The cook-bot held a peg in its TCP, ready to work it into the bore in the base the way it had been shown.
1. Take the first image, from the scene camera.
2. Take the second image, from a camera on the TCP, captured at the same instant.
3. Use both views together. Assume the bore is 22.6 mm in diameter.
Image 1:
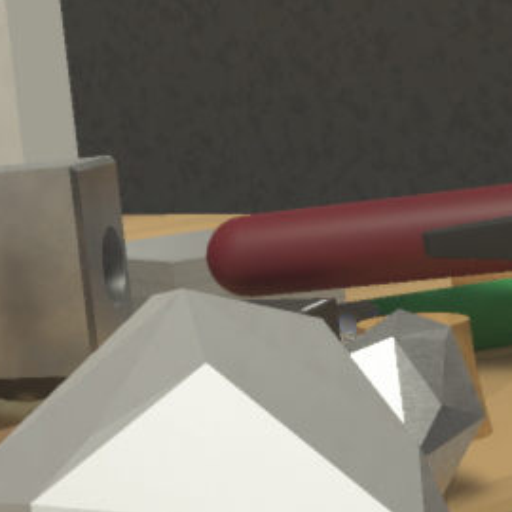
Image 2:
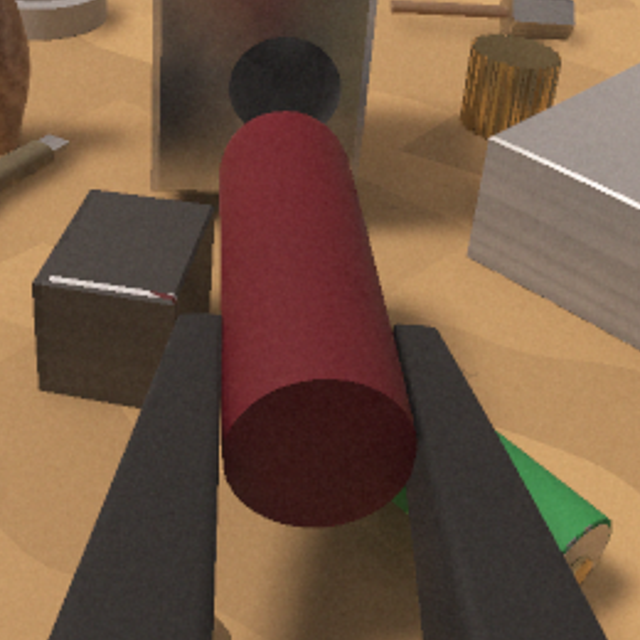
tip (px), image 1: [207, 260]
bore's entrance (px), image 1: [113, 265]
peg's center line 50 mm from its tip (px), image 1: [397, 240]
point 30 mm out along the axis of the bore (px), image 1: [220, 258]
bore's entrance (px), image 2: [285, 89]
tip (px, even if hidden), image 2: [281, 149]
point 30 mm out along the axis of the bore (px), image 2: [291, 157]
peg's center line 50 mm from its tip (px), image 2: [301, 301]
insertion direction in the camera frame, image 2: [0.08, -0.59, 0.80]
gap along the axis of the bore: 27 mm
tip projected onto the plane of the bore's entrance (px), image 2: [276, 89]
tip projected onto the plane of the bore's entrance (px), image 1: [112, 266]
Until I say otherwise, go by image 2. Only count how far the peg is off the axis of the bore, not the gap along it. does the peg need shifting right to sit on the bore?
yes
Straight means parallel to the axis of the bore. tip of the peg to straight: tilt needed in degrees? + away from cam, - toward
-2°
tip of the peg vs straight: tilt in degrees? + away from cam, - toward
+2°
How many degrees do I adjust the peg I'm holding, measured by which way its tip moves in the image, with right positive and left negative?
2°
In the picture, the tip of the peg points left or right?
left
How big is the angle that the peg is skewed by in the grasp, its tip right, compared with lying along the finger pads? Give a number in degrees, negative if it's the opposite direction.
-1
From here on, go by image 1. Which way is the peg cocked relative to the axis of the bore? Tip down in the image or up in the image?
down
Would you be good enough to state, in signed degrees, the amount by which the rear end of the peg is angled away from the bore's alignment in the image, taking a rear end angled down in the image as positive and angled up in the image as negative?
-3°
